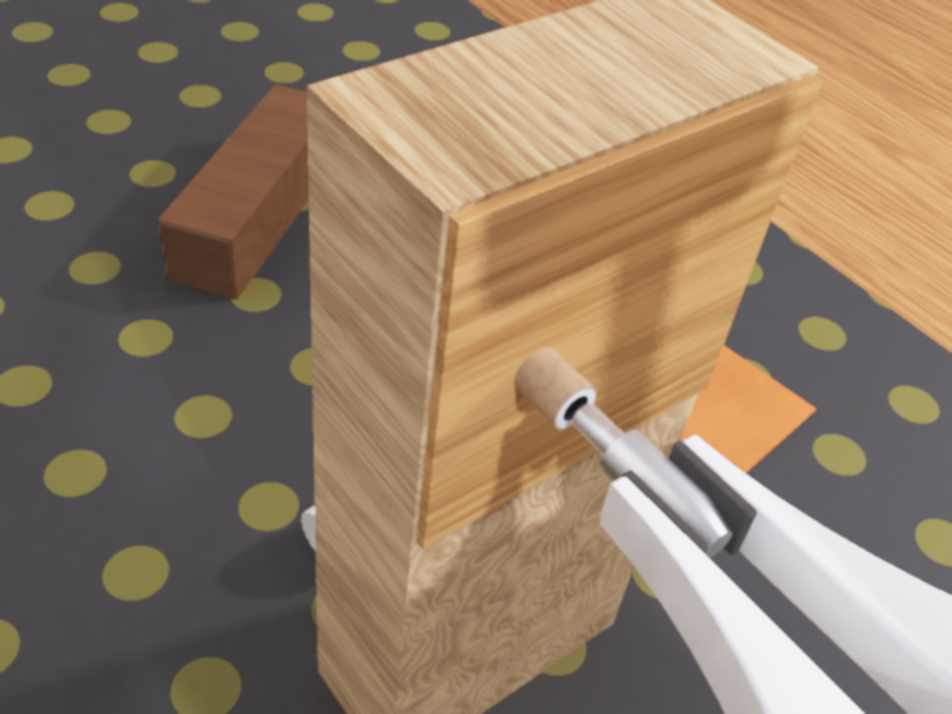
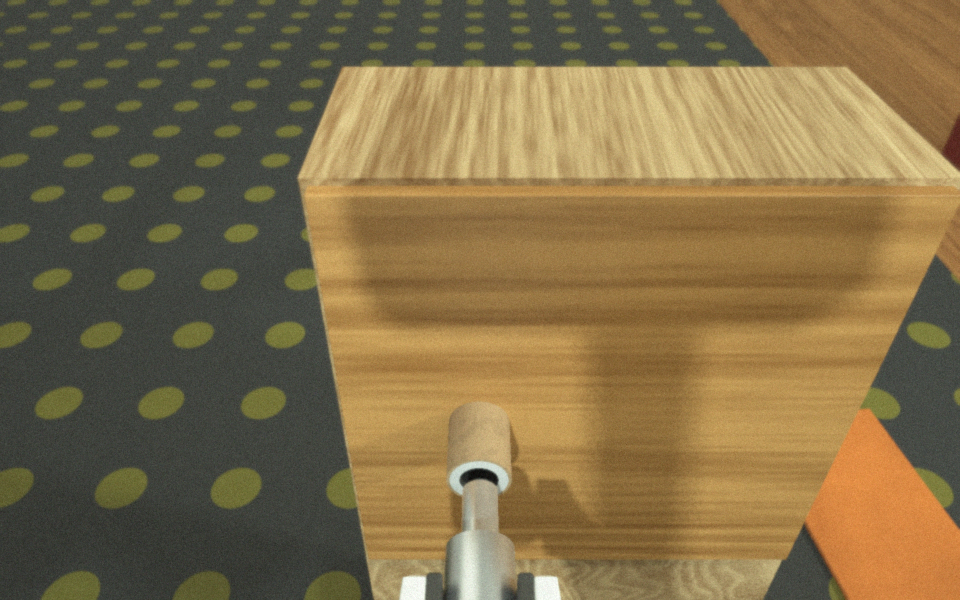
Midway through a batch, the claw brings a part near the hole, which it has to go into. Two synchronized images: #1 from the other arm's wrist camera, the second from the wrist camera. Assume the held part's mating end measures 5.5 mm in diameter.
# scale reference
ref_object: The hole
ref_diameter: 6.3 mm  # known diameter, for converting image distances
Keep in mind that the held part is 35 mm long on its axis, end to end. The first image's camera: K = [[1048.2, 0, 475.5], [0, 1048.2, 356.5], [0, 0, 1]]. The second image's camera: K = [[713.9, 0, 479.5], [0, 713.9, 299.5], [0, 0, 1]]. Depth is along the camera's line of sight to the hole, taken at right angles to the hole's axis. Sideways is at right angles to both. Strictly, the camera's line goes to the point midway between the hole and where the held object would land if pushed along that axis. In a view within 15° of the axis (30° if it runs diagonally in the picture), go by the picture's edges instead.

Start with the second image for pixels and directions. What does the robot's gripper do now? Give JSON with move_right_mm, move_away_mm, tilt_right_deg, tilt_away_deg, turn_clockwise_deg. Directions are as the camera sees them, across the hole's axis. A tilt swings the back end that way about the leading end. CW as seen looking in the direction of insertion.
{"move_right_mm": -0.2, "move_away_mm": 0.0, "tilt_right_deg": 0, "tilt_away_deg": 0, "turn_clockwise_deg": 0}
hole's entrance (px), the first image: (575, 408)
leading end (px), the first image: (580, 412)
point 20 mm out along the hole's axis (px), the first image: (649, 480)
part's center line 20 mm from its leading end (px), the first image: (654, 484)
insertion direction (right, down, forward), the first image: [-0.60, -0.61, 0.52]
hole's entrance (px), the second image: (479, 480)
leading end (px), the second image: (480, 486)
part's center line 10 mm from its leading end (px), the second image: (480, 543)
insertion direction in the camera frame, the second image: [0.00, -0.63, 0.78]
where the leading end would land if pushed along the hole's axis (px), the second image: (480, 480)
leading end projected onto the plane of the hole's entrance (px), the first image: (576, 408)
